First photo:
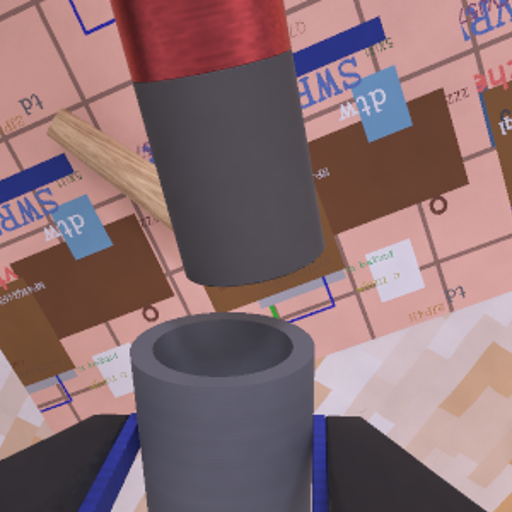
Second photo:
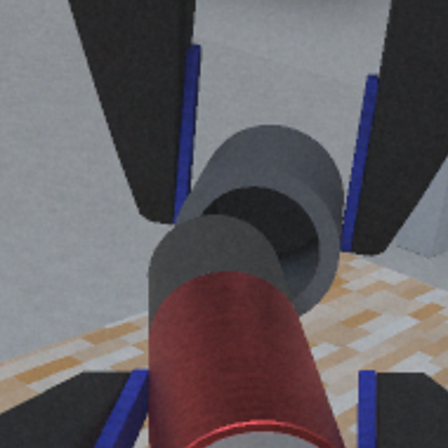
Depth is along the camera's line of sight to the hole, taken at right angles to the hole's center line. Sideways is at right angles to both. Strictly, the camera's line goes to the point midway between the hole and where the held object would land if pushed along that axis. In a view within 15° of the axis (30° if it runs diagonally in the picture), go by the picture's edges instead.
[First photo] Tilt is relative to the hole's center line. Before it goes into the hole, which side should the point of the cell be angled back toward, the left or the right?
It should be angled back toward the left.
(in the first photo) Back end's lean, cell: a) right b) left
b
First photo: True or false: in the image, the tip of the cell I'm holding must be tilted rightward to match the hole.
False
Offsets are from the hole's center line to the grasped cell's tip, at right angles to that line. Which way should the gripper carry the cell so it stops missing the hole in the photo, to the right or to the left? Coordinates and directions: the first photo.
It should carry it to the left.
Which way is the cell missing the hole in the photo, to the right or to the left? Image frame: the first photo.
It's missing it to the right.
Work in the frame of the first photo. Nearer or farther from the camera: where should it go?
nearer
